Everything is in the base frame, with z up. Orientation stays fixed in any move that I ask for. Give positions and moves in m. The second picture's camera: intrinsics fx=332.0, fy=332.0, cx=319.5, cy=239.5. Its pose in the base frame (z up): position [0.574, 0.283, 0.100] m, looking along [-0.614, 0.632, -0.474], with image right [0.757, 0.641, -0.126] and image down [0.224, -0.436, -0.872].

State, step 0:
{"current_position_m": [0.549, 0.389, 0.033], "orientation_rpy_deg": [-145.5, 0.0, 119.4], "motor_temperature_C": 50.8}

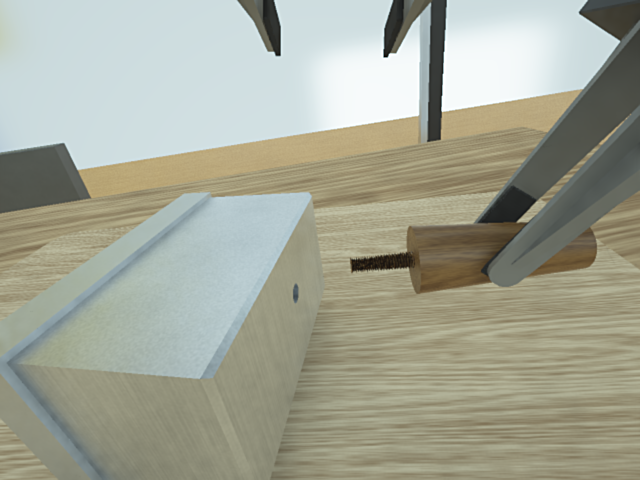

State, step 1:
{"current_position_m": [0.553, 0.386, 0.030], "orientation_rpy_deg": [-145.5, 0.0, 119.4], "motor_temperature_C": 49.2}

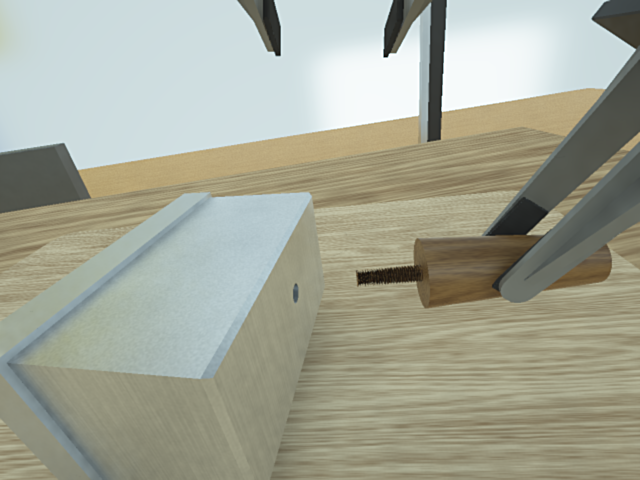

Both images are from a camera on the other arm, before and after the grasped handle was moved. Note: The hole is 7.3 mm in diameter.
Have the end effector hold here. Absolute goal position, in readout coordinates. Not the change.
[0.553, 0.386, 0.030]
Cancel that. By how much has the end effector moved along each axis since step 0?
[0.004, -0.003, -0.003]
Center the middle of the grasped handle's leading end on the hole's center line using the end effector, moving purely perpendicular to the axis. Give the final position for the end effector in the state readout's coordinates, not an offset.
[0.553, 0.386, 0.023]
